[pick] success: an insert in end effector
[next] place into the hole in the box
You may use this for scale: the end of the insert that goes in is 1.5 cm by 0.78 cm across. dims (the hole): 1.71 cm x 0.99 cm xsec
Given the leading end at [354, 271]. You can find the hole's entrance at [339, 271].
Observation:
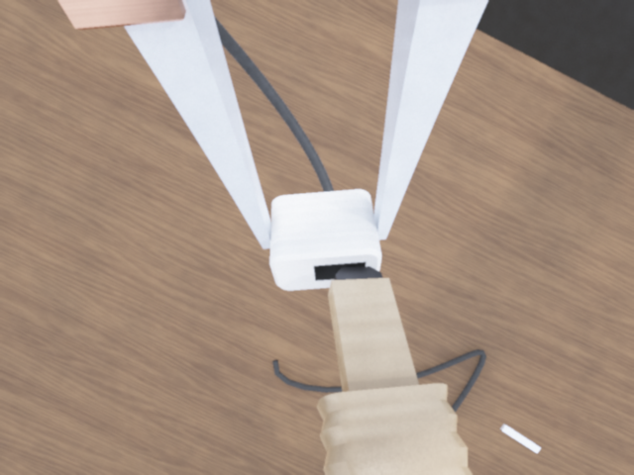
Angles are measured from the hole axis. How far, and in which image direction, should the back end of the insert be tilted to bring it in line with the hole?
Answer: 4° to the left
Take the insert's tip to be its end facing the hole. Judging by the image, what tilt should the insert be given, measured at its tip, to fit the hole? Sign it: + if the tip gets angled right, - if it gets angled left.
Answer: 4°
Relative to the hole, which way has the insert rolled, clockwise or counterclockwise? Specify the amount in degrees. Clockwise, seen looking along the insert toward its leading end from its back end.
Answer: 9 deg clockwise
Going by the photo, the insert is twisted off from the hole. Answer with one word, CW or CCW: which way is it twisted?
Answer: CW
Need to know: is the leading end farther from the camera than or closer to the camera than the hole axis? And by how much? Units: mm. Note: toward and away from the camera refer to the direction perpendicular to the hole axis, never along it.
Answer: 0 mm
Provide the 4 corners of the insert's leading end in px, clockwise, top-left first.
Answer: [341, 267], [370, 266], [366, 274], [339, 275]
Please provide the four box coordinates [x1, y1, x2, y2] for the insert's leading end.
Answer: [339, 266, 370, 275]
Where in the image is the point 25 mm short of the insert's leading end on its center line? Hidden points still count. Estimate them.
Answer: [370, 343]
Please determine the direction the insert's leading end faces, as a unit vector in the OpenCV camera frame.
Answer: [-0.11, -0.78, 0.62]
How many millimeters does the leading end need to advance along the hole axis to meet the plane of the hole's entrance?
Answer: 1 mm
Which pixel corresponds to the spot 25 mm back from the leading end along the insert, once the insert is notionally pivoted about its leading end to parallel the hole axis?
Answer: [364, 344]
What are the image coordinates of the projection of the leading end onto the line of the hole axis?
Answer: [339, 273]
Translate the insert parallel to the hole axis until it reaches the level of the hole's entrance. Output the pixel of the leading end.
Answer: [354, 269]
